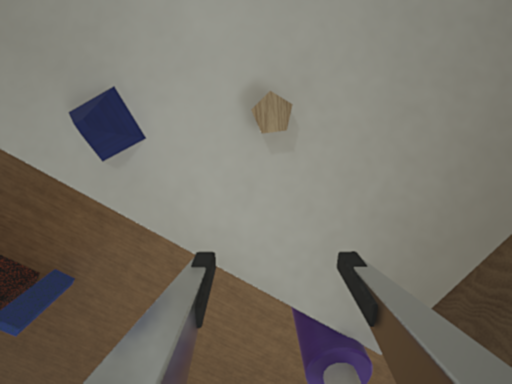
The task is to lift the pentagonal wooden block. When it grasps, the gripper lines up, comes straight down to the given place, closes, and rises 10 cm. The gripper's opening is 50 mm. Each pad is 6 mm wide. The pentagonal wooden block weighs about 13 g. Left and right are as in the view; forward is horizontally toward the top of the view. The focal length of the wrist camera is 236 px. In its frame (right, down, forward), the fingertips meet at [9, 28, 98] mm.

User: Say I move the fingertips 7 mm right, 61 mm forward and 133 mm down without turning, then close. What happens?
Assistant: The fingers miss it, and close on air.

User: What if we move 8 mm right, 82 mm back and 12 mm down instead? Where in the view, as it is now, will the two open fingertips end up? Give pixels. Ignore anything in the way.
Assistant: [239, 373] and [327, 372]
